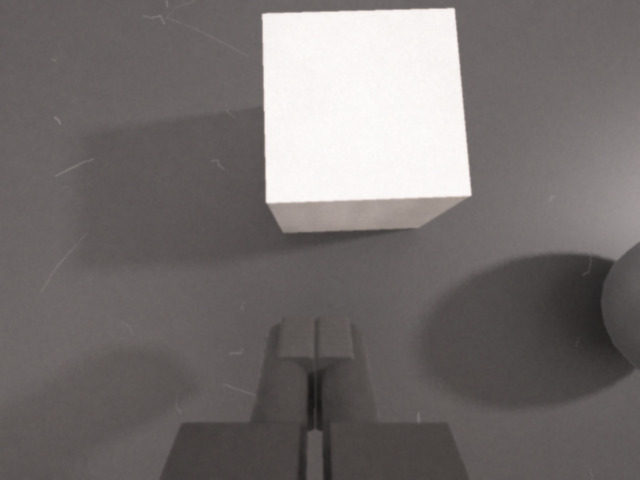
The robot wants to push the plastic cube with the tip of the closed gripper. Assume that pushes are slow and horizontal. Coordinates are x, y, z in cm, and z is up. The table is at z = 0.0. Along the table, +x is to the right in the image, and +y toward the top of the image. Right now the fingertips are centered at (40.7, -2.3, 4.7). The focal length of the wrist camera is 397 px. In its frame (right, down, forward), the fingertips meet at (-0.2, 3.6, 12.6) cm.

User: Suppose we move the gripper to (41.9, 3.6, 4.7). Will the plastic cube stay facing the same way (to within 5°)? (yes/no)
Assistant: yes
